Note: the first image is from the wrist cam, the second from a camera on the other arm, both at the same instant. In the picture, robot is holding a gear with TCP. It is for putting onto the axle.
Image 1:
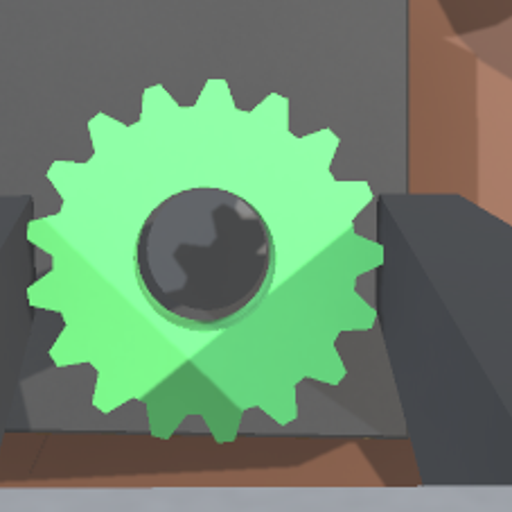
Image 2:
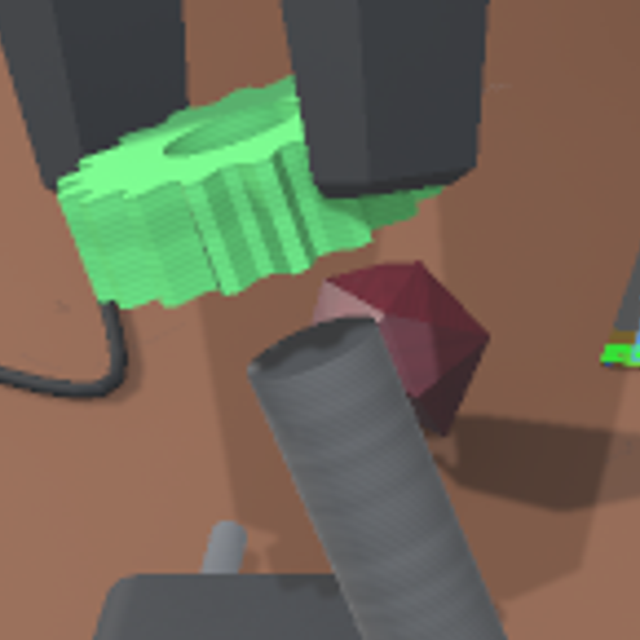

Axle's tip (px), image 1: (206, 249)
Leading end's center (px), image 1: (203, 253)
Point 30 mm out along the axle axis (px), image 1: (218, 247)
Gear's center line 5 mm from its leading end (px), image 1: (204, 256)
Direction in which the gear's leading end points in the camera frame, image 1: [-0.01, 0.09, 1.00]
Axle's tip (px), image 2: (311, 347)
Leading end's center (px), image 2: (271, 233)
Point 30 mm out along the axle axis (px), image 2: (172, 22)
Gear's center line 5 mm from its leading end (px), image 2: (251, 178)
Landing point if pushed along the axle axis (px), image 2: (319, 344)
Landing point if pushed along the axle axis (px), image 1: (200, 253)
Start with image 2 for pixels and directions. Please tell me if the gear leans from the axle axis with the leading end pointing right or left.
Left
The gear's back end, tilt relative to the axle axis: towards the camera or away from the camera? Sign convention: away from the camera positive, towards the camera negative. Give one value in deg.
1
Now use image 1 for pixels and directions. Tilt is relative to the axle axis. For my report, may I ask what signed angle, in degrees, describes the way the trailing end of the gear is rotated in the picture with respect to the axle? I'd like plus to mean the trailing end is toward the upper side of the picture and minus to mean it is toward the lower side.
-3°
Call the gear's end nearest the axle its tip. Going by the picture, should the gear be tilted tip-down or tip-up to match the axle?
tip-down
